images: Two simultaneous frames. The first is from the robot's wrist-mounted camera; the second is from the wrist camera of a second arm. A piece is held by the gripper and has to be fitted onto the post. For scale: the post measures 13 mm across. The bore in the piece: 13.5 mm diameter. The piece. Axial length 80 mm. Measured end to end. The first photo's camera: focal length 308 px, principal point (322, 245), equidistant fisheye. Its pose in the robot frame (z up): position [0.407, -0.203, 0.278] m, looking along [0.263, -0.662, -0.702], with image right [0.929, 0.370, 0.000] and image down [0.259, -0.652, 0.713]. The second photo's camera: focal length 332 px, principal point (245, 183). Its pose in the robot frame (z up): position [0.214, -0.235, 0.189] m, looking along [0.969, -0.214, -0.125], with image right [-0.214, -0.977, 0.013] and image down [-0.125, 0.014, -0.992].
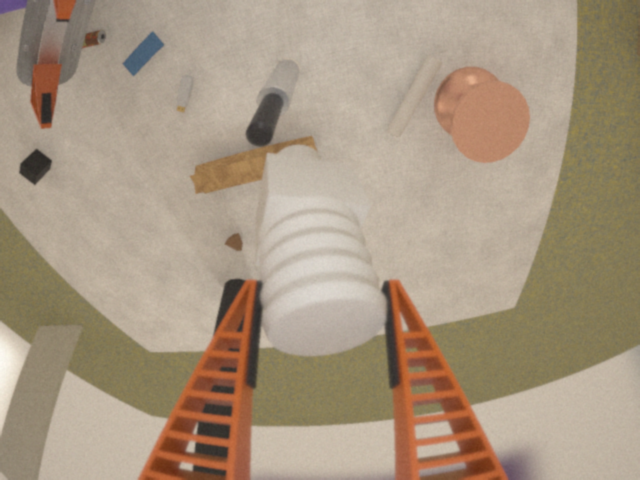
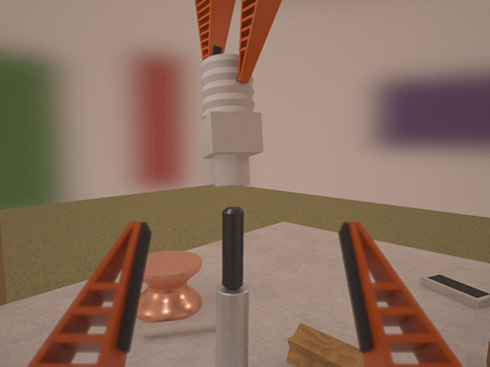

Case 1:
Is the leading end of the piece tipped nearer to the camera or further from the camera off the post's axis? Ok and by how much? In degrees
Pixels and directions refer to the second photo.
Nearer, 9°
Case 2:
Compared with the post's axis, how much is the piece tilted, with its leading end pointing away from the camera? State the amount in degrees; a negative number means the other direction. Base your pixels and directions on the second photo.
-9
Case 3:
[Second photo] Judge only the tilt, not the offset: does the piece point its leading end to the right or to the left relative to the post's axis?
Right
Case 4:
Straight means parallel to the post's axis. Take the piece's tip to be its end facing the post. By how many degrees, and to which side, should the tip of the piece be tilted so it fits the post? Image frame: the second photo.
4° to the left
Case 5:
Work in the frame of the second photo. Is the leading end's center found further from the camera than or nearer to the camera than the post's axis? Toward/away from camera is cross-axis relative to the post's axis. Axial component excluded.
Further
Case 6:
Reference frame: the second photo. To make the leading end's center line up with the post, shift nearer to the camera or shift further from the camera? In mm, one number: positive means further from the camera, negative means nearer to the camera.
-21
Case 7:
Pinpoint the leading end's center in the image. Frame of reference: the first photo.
(297, 166)
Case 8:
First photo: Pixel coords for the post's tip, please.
(258, 136)
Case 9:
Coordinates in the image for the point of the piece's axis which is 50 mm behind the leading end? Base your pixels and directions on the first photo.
(312, 249)
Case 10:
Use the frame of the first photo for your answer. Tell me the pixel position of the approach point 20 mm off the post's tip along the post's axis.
(250, 157)
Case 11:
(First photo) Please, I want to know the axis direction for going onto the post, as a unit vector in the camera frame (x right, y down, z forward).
[0.00, -0.71, 0.70]
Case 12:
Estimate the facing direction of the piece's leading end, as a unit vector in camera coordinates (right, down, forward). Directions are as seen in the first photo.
[-0.16, -0.72, 0.67]
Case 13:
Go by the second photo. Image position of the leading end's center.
(232, 185)
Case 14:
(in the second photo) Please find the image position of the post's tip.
(233, 208)
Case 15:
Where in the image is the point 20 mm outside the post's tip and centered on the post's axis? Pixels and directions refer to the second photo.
(233, 174)
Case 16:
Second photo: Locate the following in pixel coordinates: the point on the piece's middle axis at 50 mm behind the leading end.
(228, 109)
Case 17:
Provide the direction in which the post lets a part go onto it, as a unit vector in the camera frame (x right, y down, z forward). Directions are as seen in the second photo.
[-0.01, 0.99, 0.13]
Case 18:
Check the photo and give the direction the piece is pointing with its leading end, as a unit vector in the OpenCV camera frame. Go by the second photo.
[0.05, 1.00, -0.02]
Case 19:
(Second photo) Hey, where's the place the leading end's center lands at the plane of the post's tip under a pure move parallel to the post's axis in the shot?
(232, 201)
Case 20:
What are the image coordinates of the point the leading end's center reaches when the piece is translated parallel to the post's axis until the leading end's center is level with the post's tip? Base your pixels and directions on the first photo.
(298, 155)
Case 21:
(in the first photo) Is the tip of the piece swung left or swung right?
It's swung left.
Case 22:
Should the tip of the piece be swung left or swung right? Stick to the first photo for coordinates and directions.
It should be swung right.
